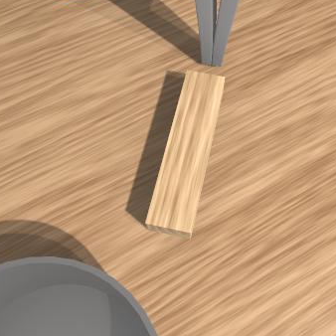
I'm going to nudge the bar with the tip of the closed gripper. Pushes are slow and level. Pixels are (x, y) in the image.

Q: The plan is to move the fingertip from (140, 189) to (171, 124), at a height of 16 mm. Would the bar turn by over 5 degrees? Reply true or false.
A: false
